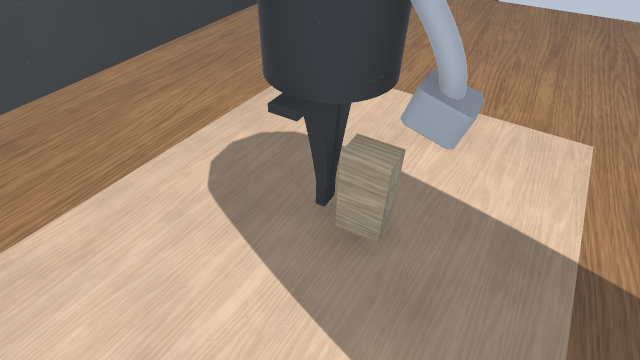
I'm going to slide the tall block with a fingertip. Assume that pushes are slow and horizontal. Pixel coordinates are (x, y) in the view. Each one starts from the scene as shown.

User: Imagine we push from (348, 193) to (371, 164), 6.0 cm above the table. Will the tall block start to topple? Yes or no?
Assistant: Yes

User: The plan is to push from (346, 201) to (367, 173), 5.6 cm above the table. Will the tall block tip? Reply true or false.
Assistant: true
